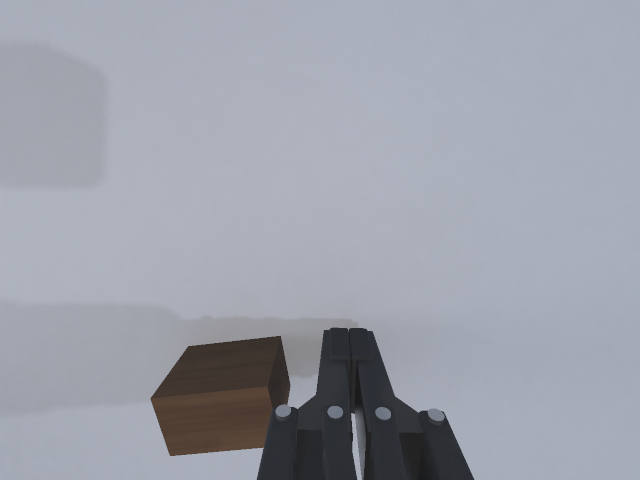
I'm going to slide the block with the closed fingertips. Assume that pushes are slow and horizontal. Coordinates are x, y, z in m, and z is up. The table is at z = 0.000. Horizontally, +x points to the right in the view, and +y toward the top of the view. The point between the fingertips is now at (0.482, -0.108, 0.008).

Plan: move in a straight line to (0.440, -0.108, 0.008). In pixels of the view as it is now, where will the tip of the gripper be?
(255, 352)

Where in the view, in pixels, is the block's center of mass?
(229, 391)

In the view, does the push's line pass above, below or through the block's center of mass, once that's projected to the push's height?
Above it

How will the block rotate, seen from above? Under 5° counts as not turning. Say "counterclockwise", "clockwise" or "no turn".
counterclockwise

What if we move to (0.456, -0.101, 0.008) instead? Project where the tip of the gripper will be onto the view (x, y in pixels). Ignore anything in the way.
(290, 340)
